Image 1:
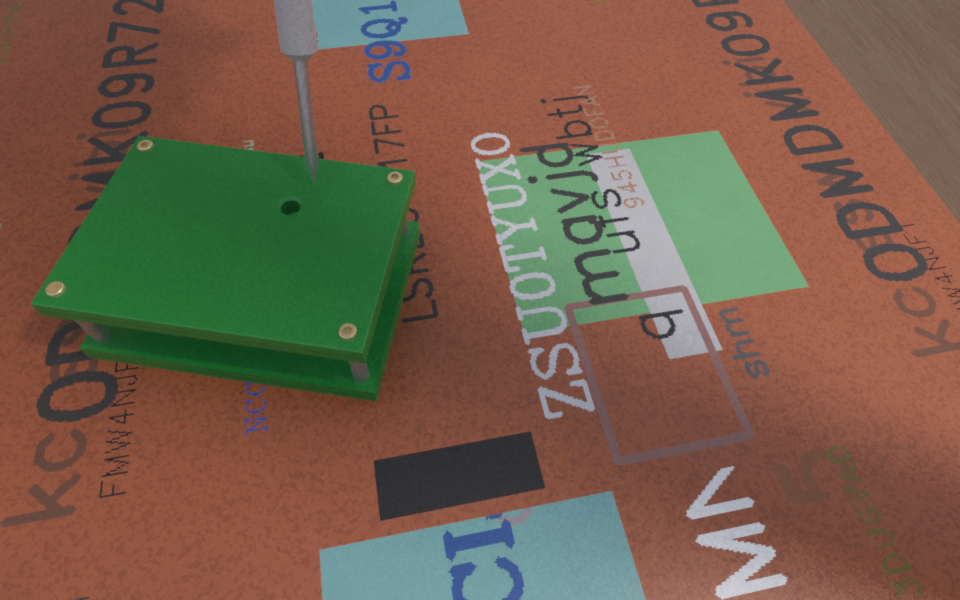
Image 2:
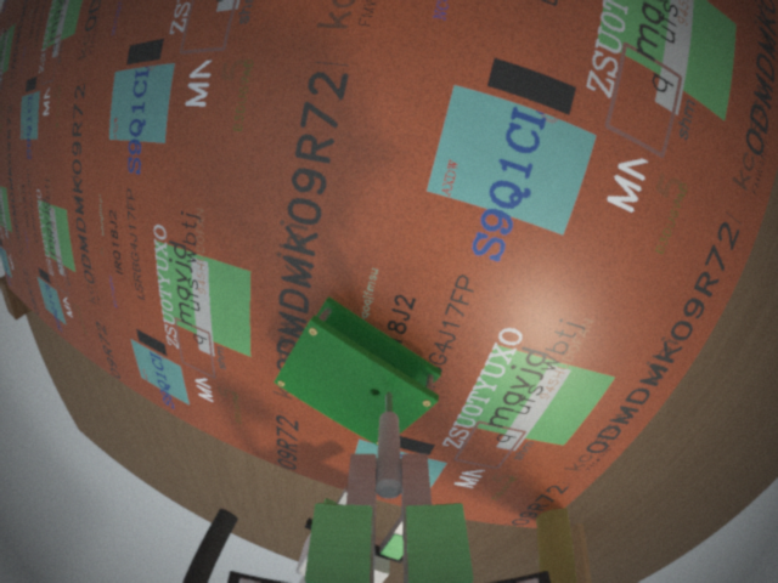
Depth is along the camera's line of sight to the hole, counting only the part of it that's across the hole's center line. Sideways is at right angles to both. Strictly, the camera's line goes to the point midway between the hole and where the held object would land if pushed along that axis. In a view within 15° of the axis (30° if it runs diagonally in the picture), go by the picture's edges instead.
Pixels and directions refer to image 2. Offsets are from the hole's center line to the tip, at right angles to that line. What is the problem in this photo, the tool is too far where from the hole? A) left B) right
B
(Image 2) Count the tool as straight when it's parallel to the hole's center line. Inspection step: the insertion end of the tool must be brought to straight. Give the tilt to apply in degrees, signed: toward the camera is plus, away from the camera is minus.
22°
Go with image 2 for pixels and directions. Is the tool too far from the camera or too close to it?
Too close to the camera, by 7.2 mm.
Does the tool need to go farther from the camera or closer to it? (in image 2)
Farther from the camera, by 7.2 mm.
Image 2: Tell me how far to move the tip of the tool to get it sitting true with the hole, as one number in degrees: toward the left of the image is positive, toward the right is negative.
-5°
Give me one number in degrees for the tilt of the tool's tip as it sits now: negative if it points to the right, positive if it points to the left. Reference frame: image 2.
+5°
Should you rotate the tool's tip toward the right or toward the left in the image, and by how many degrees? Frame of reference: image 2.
Toward the right, 5°
